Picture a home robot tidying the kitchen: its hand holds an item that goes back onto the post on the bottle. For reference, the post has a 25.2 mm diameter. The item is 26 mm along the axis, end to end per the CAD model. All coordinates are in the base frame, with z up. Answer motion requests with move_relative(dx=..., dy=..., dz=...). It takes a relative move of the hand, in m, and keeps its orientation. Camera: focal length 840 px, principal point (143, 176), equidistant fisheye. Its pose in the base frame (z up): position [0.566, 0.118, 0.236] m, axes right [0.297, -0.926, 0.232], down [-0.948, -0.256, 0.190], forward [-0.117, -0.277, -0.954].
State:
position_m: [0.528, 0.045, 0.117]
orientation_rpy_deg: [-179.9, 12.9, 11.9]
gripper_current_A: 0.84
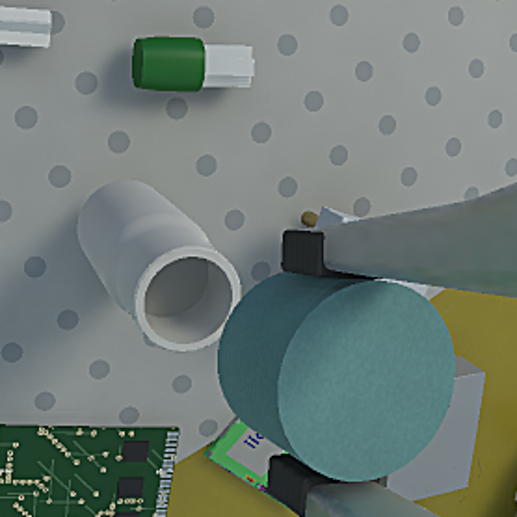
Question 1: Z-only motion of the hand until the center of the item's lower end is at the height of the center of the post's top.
move_relative(dx=0.000, dy=0.000, dz=-0.042)

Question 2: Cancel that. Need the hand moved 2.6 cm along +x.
move_relative(dx=0.026, dy=0.000, dz=0.000)
